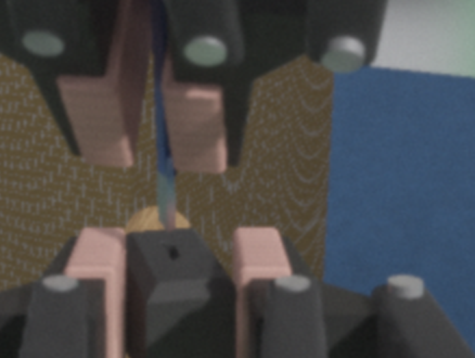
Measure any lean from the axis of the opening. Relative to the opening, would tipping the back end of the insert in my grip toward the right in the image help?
Yes
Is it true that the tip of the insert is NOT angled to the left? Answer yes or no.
yes
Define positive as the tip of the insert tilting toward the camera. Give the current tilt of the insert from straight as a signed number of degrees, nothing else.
6
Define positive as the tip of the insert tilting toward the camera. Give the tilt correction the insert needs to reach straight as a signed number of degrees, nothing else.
-6
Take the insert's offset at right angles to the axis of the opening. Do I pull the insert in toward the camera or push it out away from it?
Push it out away from the camera, 11.2 mm.
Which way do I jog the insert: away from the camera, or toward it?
away
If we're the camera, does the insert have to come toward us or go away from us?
away from us
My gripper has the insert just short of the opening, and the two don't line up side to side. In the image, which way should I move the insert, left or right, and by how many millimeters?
Right, 0.8 mm
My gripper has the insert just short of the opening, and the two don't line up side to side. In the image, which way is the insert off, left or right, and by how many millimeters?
Left, 0.8 mm
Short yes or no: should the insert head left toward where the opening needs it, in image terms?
No
